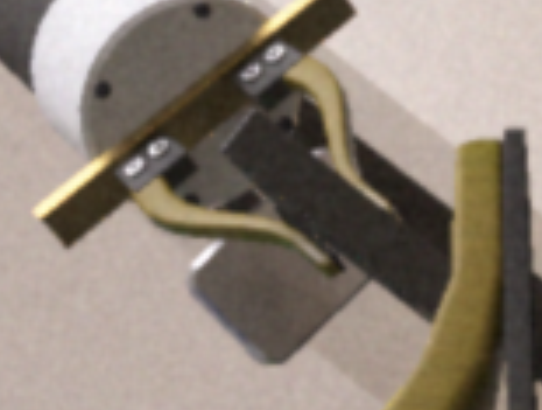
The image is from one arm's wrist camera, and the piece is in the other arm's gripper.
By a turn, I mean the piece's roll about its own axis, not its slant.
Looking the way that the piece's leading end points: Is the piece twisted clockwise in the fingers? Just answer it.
yes
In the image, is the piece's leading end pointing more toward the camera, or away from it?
toward
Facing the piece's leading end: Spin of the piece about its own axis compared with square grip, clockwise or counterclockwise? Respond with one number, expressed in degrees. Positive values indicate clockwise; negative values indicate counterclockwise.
-11
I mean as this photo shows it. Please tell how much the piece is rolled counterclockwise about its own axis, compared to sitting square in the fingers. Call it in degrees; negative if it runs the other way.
11
